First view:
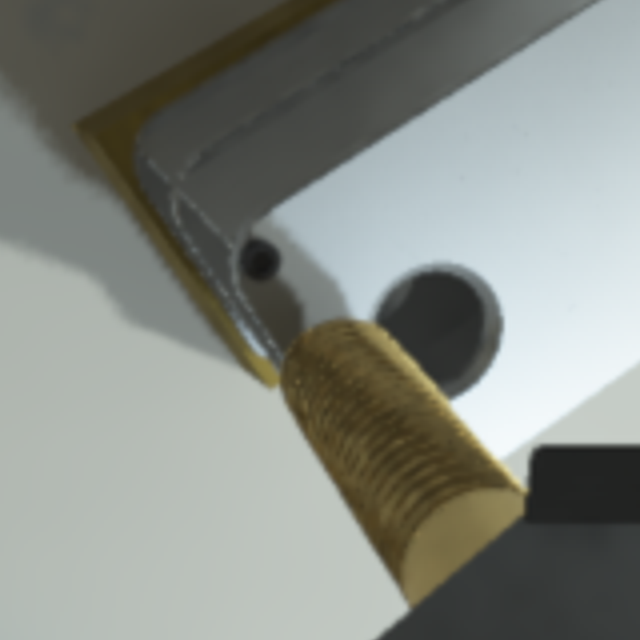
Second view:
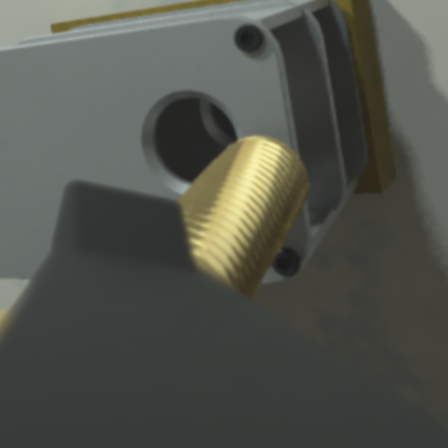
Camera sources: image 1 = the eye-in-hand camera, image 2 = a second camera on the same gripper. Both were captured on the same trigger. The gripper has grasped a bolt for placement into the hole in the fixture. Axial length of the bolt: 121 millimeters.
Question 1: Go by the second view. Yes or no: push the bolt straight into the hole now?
No. Tilt the bolt's back end 3° left, pivoting on its tip. Move the bolt 18.6 mm left and 3.7 mm up in the image. Then push it straight in.
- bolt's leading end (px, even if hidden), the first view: (340,375)
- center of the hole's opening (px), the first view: (435,335)
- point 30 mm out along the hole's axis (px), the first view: (511,399)
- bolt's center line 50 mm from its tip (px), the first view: (444,514)
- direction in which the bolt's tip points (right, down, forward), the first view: [-0.42, -0.44, 0.79]
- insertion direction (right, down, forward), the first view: [-0.48, -0.43, 0.77]
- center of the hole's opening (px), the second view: (191,143)
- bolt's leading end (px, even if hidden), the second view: (262,179)
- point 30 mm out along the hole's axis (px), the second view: (138,178)
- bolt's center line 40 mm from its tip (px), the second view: (211,247)
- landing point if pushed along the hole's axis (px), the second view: (271,171)
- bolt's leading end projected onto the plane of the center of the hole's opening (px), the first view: (326,360)
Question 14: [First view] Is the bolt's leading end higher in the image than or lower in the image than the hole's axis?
lower
